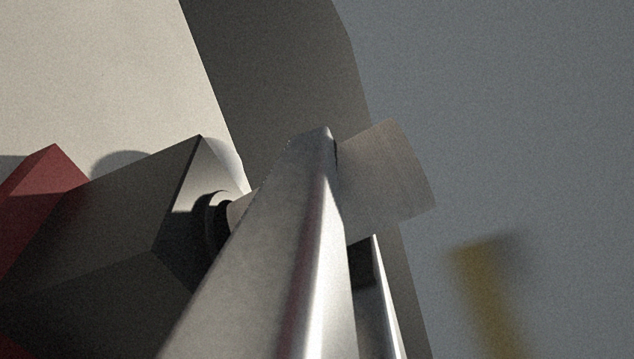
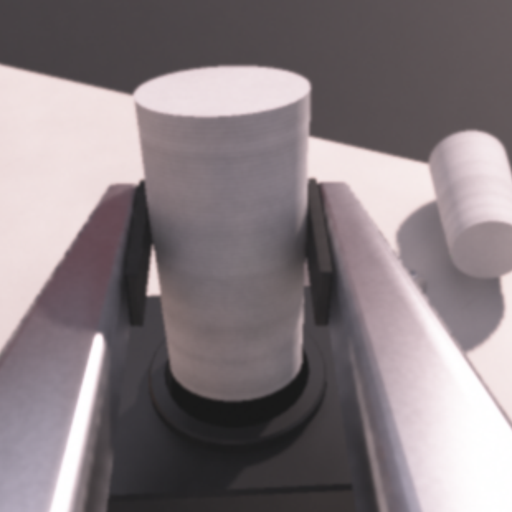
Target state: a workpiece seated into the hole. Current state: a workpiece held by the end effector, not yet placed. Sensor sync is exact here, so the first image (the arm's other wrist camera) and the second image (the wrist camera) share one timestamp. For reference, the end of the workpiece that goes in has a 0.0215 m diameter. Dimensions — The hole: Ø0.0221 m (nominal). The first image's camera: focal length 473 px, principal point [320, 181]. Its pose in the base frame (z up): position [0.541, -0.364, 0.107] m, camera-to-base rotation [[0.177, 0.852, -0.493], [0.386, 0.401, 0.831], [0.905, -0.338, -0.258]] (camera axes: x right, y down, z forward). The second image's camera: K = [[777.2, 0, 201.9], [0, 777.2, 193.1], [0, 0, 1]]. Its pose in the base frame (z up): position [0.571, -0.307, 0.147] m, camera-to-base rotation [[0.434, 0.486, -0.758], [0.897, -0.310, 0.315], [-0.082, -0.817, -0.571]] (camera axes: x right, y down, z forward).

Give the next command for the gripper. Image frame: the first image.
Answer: Swing the workpiece's back end 6° down in the image and 10° closer to the camera, pivoting on its leading end. Then push it straight in.
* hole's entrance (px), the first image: [240, 244]
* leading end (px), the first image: [248, 241]
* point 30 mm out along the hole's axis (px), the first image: [358, 202]
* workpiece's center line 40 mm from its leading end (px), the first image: [404, 166]
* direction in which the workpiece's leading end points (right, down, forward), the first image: [-0.90, 0.43, 0.08]
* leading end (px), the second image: [235, 358]
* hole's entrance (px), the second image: [236, 368]
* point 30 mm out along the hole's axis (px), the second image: [223, 210]
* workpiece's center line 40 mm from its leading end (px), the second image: [222, 103]
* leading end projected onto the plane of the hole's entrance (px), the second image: [236, 368]
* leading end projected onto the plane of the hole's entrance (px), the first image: [240, 243]
